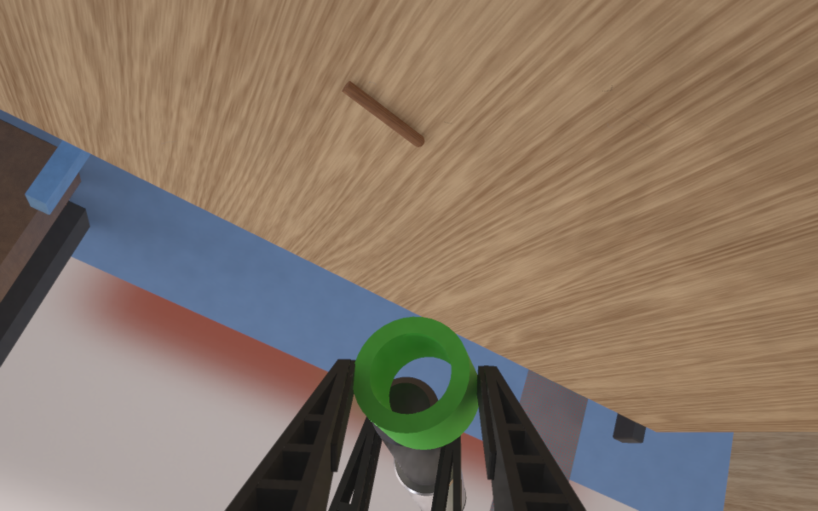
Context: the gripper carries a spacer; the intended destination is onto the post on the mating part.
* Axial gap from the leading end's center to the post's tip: 4.2 mm
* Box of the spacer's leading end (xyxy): [373, 342, 480, 449]
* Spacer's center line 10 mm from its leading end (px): (415, 379)
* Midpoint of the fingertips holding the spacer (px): (416, 374)
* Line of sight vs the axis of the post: 16°
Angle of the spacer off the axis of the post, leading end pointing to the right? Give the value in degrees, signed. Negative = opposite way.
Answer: 7
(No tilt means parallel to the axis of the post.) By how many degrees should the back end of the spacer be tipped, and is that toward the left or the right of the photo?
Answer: 7°, toward the right.
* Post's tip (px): (404, 408)
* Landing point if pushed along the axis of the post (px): (427, 398)
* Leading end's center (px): (425, 393)
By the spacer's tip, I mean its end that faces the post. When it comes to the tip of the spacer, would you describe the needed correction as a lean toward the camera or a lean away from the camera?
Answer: Away
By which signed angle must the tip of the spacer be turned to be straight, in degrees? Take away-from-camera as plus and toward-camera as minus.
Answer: +4°
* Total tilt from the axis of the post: 8°
